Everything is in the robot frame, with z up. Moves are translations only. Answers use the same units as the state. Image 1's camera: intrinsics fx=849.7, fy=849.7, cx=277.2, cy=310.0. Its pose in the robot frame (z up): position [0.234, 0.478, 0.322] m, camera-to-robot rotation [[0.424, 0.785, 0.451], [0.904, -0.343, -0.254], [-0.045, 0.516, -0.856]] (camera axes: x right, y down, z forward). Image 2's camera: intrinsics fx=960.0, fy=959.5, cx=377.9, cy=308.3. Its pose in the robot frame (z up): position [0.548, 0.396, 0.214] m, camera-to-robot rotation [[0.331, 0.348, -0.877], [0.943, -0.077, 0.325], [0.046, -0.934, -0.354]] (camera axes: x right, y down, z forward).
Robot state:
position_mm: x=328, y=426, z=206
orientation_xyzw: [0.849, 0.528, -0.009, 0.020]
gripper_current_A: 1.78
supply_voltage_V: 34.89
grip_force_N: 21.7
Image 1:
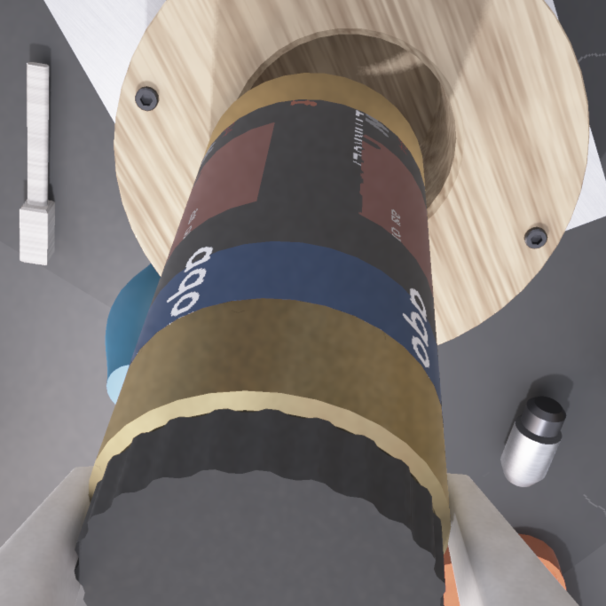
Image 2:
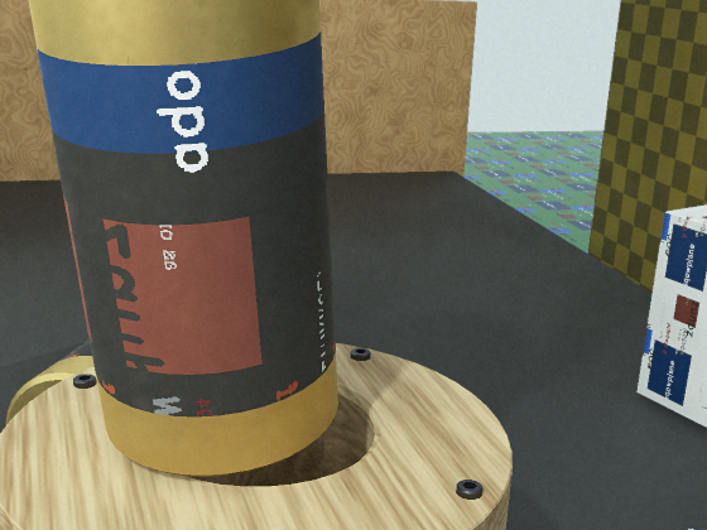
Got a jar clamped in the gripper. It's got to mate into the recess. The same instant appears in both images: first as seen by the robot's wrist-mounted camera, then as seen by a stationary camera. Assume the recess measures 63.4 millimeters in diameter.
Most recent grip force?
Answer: 21.7 N
